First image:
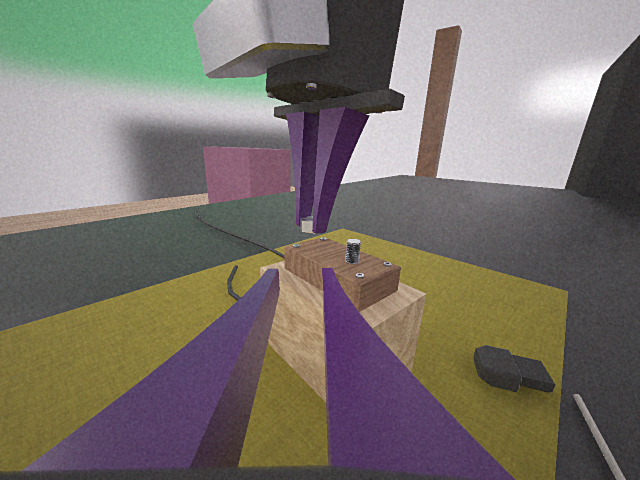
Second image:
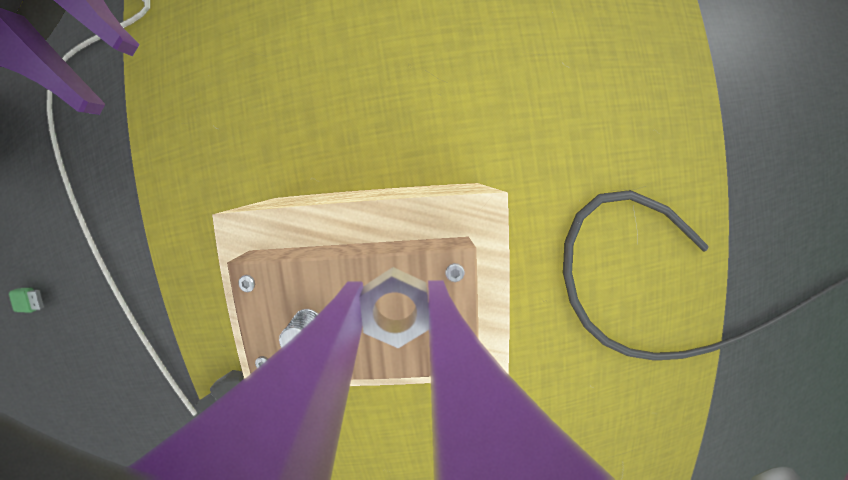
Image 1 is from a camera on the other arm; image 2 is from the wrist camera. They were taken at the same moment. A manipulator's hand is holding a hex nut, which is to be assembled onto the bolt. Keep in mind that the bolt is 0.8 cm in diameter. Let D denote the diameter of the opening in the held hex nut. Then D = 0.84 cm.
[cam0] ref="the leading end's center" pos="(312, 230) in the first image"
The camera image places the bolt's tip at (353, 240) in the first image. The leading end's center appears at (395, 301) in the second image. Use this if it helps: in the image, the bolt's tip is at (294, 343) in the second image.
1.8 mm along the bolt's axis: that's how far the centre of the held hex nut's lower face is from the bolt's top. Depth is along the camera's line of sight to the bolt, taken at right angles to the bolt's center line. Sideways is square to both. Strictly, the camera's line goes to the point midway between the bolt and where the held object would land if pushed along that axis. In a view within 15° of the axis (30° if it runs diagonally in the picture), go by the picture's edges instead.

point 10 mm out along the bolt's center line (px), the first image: (355, 223)
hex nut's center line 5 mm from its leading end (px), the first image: (312, 222)
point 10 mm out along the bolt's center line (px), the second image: (281, 364)
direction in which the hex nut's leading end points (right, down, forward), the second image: [-0.04, -0.19, 0.98]
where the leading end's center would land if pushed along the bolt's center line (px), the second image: (396, 298)
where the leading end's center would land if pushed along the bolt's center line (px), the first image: (312, 233)

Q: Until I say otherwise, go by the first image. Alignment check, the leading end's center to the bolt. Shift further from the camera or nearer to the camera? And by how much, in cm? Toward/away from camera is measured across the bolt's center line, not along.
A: 1.01 cm nearer

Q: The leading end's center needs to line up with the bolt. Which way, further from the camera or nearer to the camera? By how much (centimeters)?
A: 1.01 cm nearer

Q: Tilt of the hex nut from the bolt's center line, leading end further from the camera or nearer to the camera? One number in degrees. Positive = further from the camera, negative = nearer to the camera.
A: -1
